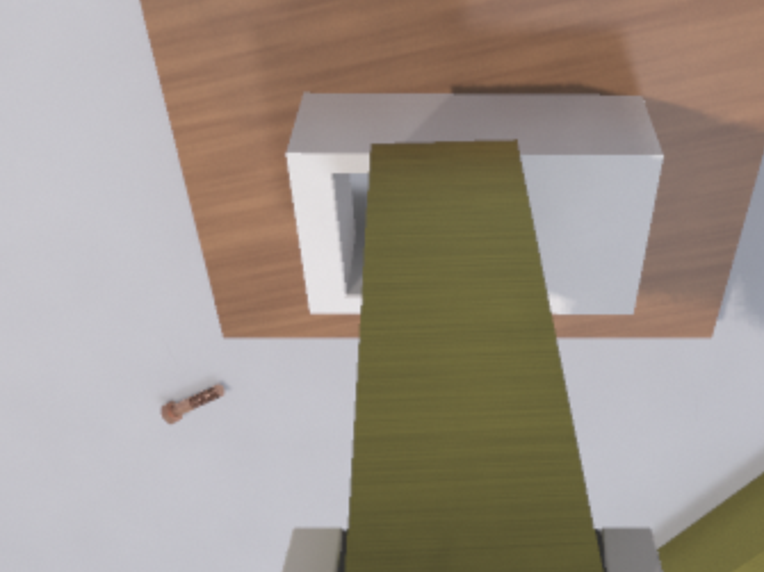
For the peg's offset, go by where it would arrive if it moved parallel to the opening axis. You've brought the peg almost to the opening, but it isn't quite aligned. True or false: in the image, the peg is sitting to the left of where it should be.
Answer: False

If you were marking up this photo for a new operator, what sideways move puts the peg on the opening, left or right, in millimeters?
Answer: Left, 7.7 mm

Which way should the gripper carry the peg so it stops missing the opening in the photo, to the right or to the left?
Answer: It should carry it to the left.

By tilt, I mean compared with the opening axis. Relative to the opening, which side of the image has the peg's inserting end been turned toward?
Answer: Left

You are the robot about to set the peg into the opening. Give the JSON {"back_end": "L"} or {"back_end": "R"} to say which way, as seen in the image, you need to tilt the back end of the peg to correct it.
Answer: {"back_end": "L"}

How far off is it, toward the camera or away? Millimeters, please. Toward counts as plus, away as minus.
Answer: +16.1 mm
